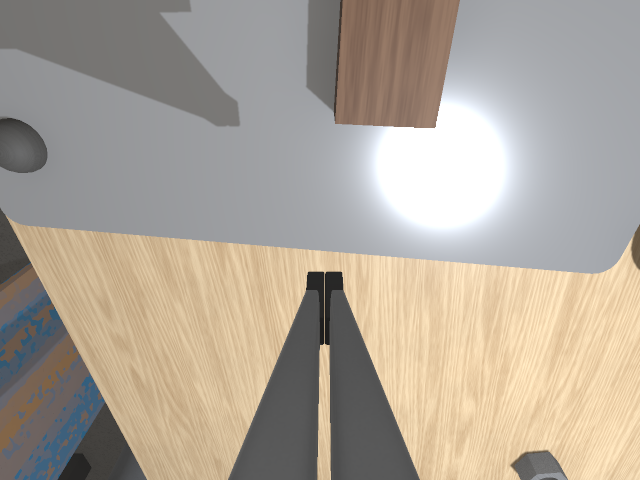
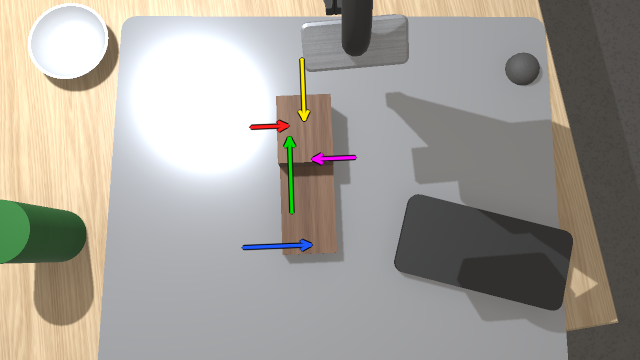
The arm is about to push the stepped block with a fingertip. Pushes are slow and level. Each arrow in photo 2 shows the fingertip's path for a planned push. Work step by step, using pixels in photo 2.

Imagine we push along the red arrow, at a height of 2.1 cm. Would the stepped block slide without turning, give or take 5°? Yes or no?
Center of mass: [306, 160]
Path: [251, 127] to [286, 125]
Looking along the push, its line passes 3.3 cm left of the center of mass.
Pushing on the left turns it clockwise.
Answer: No
